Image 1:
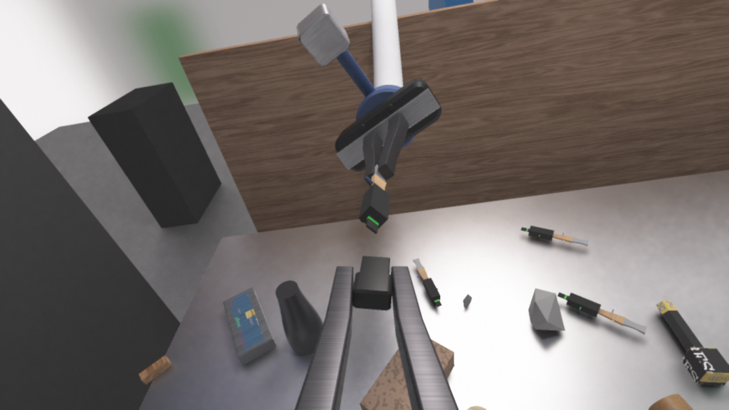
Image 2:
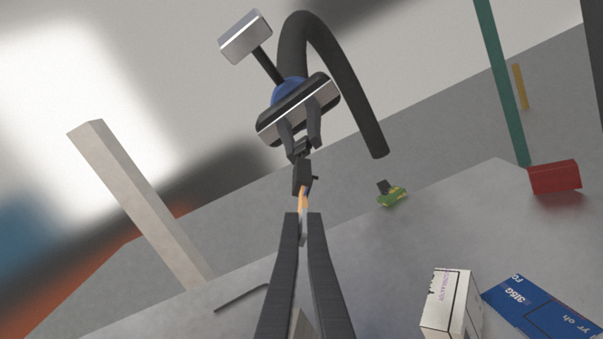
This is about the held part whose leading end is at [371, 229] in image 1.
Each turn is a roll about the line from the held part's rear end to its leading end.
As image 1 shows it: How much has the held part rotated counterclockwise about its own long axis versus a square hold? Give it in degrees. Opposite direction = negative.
14

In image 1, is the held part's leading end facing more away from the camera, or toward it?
Toward
